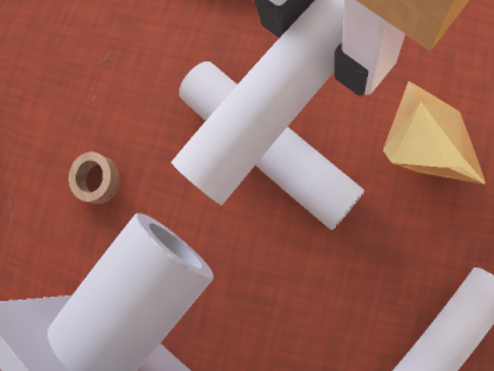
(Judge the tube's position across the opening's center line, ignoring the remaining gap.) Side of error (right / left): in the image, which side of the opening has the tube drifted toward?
Left
